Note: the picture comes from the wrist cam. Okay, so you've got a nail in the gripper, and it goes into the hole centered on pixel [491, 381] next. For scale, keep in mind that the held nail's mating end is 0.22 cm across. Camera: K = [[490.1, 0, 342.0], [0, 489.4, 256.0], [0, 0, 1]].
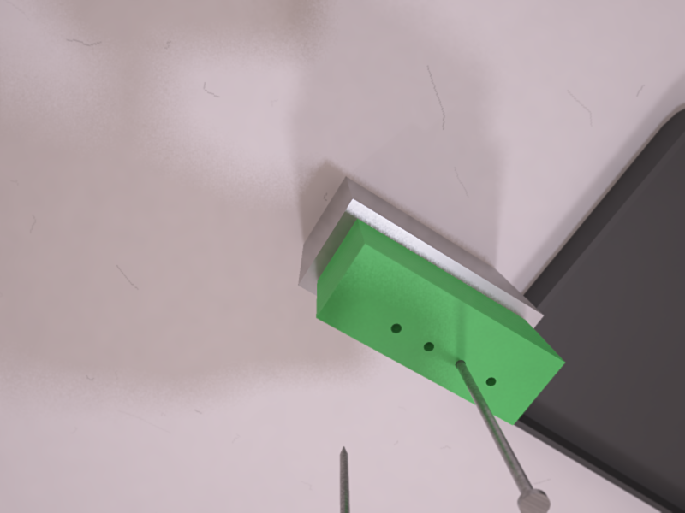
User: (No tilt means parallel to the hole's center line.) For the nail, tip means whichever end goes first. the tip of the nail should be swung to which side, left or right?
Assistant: left
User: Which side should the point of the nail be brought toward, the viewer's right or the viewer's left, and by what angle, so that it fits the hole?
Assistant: The viewer's left, 2°
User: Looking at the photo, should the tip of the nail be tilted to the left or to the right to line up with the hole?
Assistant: To the left.
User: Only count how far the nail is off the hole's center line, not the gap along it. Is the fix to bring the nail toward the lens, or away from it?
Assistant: Toward the lens, 6 mm.
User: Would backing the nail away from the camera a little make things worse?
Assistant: Yes
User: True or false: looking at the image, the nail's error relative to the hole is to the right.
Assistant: False
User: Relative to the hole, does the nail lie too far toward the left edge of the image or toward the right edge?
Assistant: It lies too far toward the left edge.
